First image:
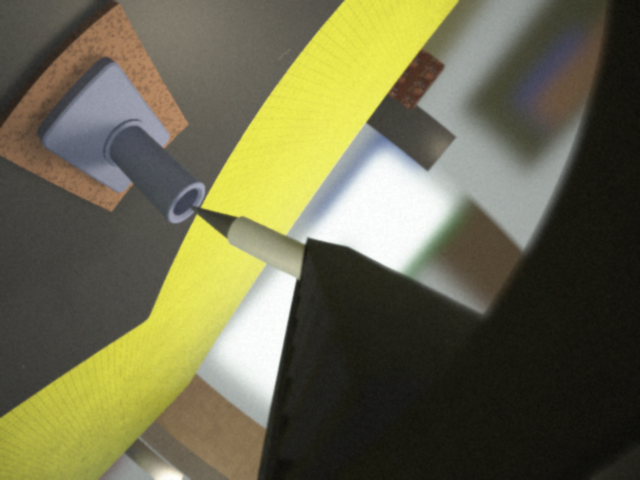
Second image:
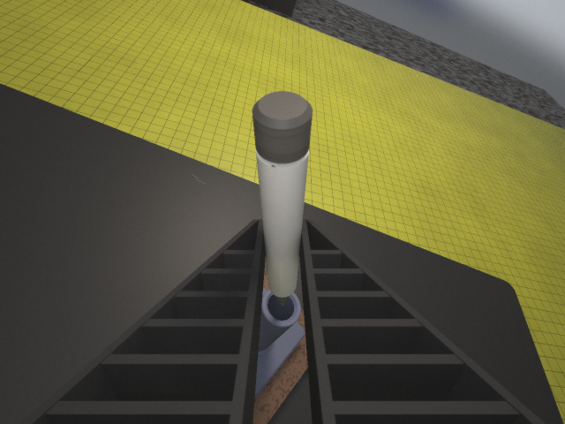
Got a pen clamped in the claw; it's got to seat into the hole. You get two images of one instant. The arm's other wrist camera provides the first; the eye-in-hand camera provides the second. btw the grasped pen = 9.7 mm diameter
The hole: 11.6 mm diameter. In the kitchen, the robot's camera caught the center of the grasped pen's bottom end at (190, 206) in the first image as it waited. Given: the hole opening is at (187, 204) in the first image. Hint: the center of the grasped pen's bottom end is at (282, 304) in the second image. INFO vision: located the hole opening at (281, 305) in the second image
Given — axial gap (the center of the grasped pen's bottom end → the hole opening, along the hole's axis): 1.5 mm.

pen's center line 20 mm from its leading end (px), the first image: (235, 229)
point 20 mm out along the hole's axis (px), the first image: (228, 241)
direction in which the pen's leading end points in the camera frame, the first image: [-0.89, -0.40, 0.24]
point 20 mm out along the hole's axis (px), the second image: (299, 285)
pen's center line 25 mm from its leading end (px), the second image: (282, 279)
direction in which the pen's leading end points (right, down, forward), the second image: [0.00, 0.60, 0.80]
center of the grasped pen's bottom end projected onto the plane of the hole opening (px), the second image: (281, 306)
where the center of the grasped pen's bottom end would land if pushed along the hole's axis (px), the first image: (187, 203)
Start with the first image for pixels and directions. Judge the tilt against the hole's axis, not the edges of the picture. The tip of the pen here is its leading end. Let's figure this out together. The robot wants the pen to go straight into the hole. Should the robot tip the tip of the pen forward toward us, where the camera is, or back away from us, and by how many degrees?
Forward toward us, 14.4 degrees.
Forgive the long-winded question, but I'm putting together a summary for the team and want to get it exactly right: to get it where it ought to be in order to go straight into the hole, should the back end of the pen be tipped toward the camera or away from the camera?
Away
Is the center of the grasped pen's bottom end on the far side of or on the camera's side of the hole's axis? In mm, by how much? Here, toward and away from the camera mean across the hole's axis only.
0.4 mm to the camera's side
